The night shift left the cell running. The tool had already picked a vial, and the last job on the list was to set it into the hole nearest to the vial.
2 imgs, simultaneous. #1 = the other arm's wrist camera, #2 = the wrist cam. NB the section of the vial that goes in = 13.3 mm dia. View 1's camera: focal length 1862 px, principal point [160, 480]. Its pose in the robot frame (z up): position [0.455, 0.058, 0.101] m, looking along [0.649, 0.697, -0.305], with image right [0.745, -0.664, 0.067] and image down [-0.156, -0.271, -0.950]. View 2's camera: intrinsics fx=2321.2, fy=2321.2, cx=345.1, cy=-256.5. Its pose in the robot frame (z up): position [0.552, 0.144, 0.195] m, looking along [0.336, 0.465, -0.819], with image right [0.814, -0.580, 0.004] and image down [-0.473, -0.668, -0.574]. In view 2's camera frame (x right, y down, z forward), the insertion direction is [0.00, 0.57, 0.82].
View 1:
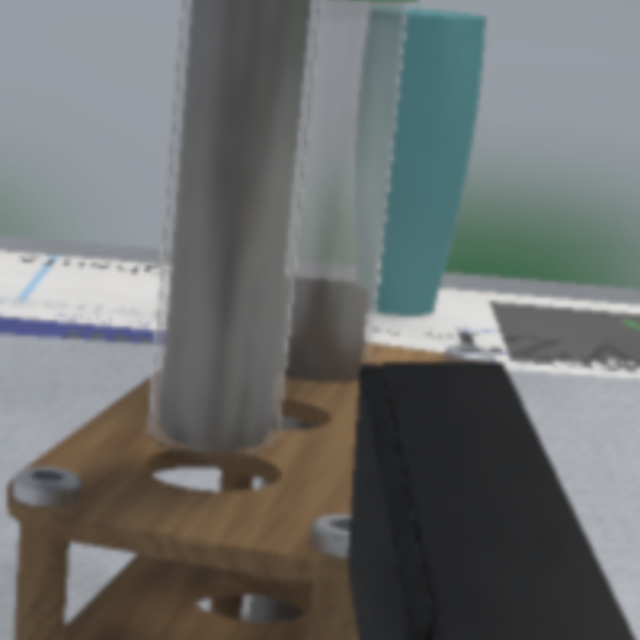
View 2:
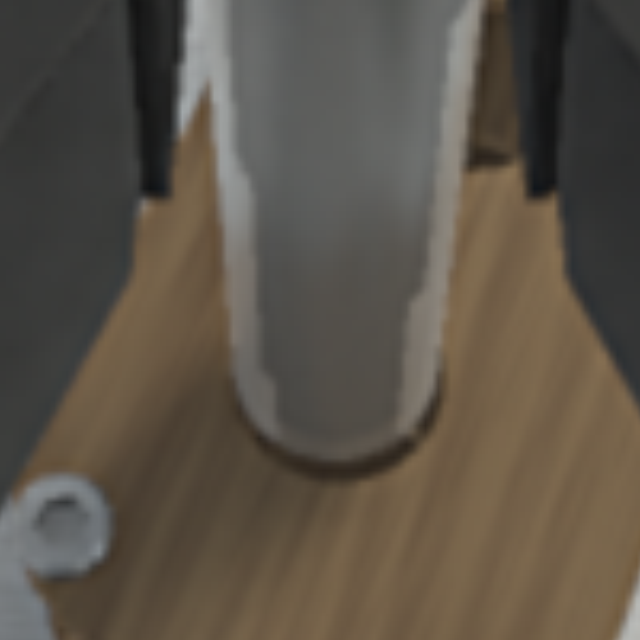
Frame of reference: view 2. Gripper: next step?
It's lined up and straight, so slide it straight in.
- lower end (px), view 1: [212, 443]
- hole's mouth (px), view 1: [212, 468]
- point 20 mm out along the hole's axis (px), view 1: [227, 277]
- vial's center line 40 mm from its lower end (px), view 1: [247, 42]
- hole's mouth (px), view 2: [339, 376]
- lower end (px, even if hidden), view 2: [335, 364]
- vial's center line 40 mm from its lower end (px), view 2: [341, 88]
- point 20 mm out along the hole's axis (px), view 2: [339, 258]
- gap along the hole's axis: 2.8 mm
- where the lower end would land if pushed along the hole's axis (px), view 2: [335, 379]
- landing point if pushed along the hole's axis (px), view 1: [210, 469]
